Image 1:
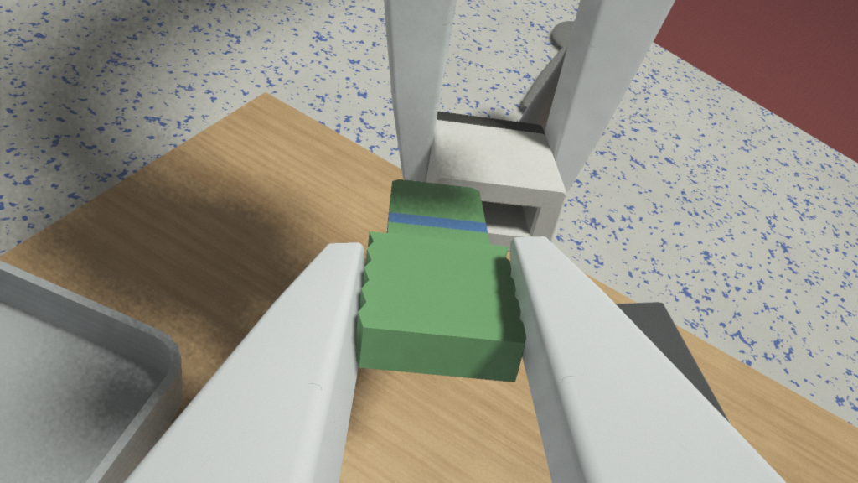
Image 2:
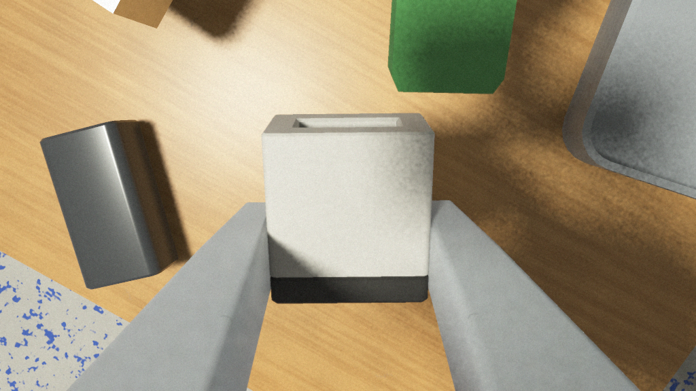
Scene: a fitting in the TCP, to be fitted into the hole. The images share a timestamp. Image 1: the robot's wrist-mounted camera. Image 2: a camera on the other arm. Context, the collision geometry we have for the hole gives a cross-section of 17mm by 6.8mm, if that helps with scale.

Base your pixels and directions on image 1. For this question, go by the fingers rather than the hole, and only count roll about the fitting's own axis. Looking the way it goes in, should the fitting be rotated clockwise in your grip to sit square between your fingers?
No
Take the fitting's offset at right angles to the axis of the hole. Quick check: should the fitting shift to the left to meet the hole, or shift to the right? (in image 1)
It should shift to the right.
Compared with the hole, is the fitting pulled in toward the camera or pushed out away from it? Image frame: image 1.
Pulled in
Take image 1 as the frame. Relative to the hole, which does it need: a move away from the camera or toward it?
away
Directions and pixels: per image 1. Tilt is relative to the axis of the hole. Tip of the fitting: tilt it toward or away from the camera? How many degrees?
Toward, 8°
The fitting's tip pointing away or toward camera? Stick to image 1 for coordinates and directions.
away
